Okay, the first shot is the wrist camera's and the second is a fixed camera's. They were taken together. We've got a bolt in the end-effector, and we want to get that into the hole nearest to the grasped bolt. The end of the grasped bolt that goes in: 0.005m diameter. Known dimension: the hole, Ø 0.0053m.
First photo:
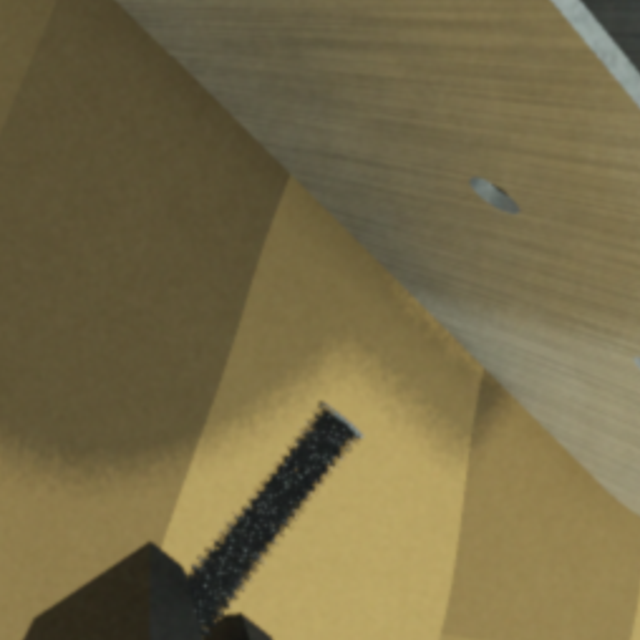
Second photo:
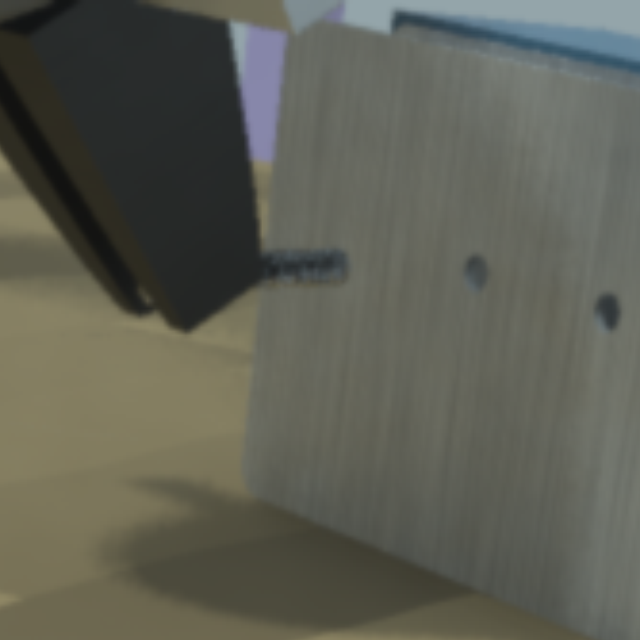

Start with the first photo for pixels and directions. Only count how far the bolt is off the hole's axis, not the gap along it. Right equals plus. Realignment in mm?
-0.6 mm
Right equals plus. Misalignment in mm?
0.6 mm
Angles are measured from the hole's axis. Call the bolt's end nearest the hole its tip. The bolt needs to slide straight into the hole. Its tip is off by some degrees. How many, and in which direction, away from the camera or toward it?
2.7 degrees, toward the camera.
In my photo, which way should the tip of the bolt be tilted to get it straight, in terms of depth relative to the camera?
Away from the camera
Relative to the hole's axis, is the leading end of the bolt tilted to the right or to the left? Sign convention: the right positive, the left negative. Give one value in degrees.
2.2
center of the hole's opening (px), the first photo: [494, 195]
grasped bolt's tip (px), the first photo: [342, 418]
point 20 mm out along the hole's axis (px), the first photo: [366, 372]
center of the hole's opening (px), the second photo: [476, 273]
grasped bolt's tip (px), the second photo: [340, 266]
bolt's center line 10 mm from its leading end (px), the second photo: [280, 269]
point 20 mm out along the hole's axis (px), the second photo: [363, 270]
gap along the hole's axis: 24.5 mm
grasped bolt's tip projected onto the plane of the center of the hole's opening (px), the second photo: [478, 270]
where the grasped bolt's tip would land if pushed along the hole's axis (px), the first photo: [500, 199]
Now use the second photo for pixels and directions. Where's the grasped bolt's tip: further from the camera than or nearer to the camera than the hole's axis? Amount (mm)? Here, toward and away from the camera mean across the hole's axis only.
nearer, 0.5 mm
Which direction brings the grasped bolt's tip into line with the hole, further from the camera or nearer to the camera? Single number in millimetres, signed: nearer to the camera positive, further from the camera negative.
-0.5
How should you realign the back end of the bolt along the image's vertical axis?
Tilt it up
